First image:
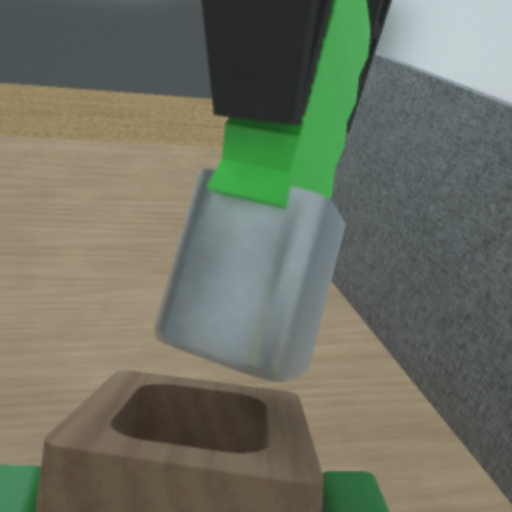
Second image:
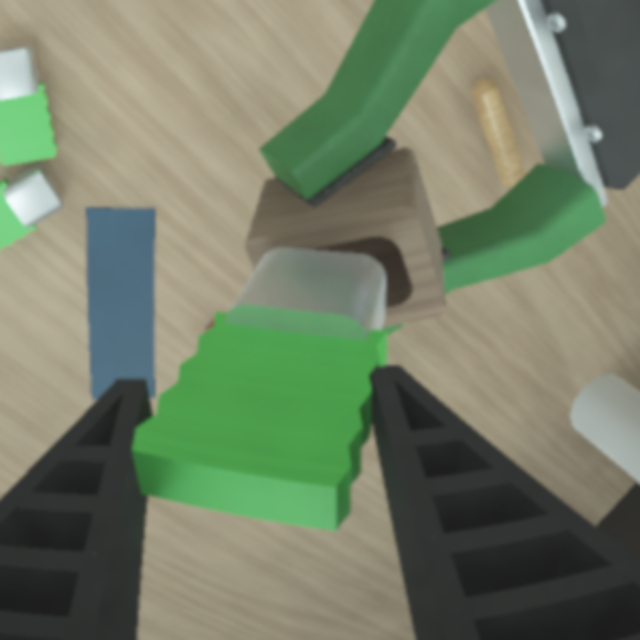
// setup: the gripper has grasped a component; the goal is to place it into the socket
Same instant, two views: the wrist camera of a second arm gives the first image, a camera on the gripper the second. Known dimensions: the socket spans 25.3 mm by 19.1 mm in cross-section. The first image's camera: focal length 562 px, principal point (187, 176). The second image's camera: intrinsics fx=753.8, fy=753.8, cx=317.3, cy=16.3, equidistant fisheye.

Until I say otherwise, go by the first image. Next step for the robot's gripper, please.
Tilt the component's tail end 11 degrees left and 4 degrees to the near side, pivoting on its tip. Twist it 16 degrees counterclockwise, as seen from its tail end. Move the component 4.4 mm left and 2.7 mm to the near side. Then guide it straight in.

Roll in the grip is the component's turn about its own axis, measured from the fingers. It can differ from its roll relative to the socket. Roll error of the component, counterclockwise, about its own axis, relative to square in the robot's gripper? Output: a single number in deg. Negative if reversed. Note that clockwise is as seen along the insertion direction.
-1
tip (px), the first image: (233, 356)
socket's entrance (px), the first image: (195, 412)
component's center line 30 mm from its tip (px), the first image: (289, 152)
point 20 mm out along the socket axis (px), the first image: (209, 261)
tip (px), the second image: (323, 289)
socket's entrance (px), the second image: (347, 280)
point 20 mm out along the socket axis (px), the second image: (339, 346)
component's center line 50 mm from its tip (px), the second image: (248, 458)
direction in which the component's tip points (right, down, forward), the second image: [0.22, -0.17, 0.96]
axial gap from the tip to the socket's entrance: 7.3 mm
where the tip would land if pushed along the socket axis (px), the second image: (327, 267)
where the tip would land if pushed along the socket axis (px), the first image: (228, 410)

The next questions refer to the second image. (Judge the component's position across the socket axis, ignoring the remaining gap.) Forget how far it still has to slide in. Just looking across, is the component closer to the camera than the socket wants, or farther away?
closer

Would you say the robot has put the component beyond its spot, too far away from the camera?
No

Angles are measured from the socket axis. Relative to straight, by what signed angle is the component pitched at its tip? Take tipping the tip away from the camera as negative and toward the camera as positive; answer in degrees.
-8°

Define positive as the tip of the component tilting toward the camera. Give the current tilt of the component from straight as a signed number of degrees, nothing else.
-8

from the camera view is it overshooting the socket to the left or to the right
to the left

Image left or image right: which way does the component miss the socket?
Image left
